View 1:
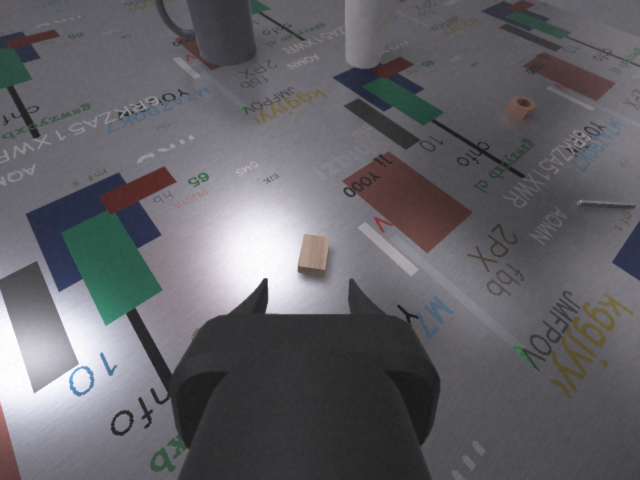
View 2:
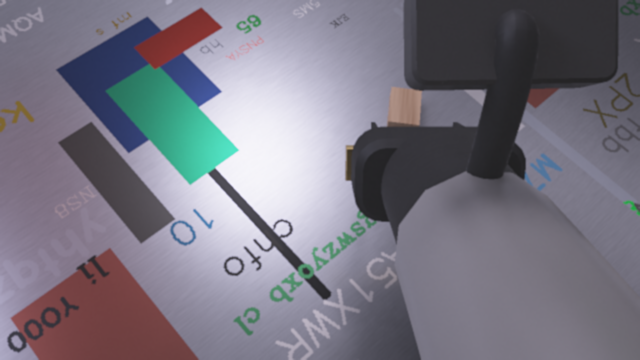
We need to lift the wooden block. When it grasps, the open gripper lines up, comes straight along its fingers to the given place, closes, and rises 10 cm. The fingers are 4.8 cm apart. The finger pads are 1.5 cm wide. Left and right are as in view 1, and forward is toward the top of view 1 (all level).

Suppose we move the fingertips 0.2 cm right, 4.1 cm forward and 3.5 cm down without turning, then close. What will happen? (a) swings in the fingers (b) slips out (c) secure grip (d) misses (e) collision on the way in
c

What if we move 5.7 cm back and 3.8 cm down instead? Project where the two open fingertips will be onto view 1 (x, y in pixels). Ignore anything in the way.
(266, 402) and (345, 402)

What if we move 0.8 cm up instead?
(266, 283) and (350, 284)

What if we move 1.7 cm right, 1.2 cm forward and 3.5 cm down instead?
(299, 292) and (365, 293)

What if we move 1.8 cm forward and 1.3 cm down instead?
(273, 271) and (344, 272)

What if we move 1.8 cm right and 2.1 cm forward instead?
(300, 257) and (374, 258)
